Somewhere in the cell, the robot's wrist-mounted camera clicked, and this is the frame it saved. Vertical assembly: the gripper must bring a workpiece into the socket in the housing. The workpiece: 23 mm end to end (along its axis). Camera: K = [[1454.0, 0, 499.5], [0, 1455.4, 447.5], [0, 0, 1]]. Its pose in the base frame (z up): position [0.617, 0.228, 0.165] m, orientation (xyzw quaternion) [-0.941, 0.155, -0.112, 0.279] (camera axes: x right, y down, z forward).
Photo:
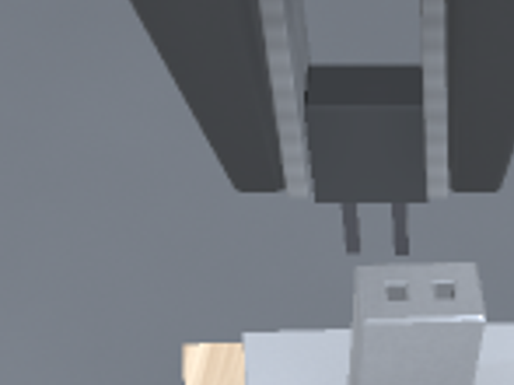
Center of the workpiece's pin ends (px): (378, 249)
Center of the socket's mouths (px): (420, 290)
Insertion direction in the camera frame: [-0.12, 0.56, 0.82]
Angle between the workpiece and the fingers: 0°
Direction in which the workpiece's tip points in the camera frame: [-0.02, 0.56, 0.83]
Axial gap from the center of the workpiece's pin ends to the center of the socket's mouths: 1 mm
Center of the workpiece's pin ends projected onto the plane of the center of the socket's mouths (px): (377, 257)
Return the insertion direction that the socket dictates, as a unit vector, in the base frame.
[0.00, 0.00, -1.00]
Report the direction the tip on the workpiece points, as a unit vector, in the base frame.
[0.10, -0.03, -0.99]
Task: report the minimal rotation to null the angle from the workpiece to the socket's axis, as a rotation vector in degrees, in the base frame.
[2, 6, 0]
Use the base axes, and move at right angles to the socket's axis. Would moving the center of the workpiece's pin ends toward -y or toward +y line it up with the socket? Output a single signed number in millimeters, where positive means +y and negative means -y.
-5
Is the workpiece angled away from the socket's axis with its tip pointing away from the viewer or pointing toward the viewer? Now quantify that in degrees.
1° away
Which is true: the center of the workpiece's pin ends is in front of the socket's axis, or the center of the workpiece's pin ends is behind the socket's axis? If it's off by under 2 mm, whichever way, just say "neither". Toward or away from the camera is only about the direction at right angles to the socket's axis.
Behind
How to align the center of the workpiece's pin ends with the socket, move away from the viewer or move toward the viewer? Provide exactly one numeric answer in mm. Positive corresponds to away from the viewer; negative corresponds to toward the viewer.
-4
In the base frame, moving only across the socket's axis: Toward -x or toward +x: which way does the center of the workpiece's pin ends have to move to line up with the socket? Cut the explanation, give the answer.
+x
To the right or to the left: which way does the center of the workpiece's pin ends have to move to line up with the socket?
Right
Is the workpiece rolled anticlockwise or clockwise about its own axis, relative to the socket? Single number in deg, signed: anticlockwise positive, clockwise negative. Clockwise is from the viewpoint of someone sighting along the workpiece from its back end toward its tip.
-8
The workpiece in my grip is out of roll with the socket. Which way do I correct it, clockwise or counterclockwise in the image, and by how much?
Counterclockwise, by 8°.
